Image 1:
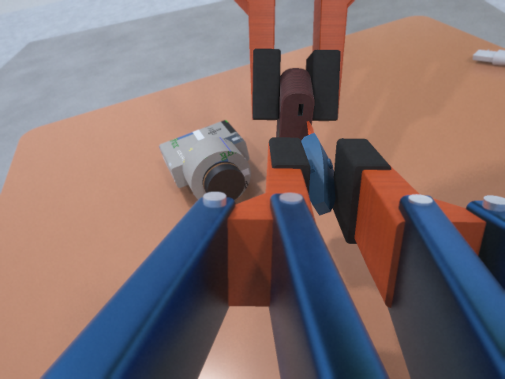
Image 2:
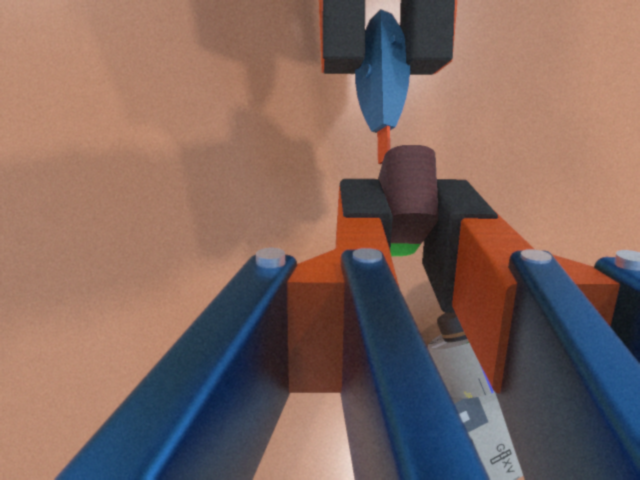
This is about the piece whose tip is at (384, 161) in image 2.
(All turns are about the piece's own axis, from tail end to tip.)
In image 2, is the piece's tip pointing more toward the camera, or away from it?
Toward
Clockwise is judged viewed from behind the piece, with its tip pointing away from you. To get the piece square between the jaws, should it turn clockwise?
Yes
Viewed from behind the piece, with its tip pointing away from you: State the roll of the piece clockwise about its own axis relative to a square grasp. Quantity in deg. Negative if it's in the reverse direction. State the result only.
-29
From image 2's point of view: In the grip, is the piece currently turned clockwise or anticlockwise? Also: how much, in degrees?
Clockwise, 29°
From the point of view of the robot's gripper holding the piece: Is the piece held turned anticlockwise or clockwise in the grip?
Anticlockwise
